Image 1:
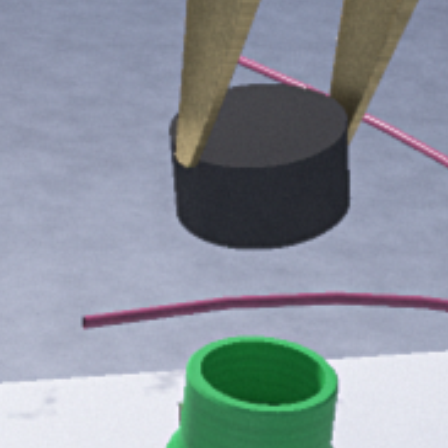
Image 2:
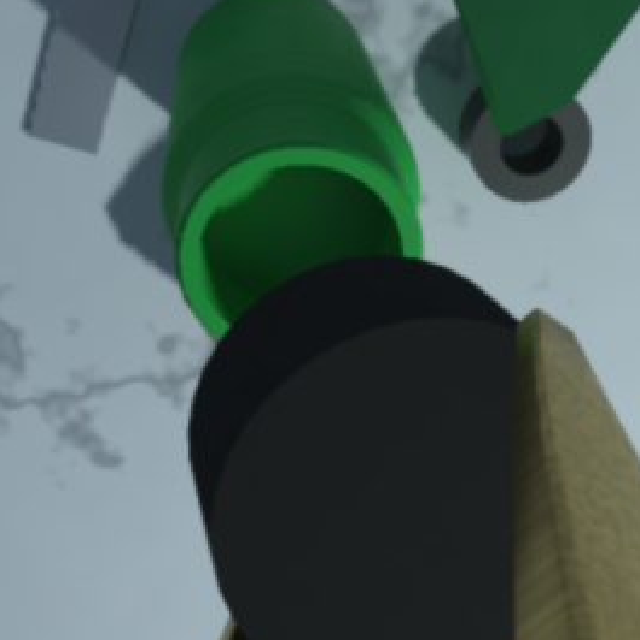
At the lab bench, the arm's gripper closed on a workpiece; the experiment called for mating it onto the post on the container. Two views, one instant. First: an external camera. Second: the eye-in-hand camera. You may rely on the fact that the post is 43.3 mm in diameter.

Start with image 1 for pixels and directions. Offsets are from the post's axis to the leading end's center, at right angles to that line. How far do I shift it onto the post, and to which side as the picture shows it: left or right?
5.3 mm to the right
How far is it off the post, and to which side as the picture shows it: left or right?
5.3 mm to the left
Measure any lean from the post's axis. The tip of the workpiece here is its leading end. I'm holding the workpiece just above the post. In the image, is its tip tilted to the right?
Yes
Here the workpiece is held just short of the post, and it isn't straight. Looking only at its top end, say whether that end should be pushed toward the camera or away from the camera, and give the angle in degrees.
Away from the camera, 7°
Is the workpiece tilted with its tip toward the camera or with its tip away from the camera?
It's tilted 7° with its tip away from the camera.
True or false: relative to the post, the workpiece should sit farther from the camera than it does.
False
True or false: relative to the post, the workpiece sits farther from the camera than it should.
True
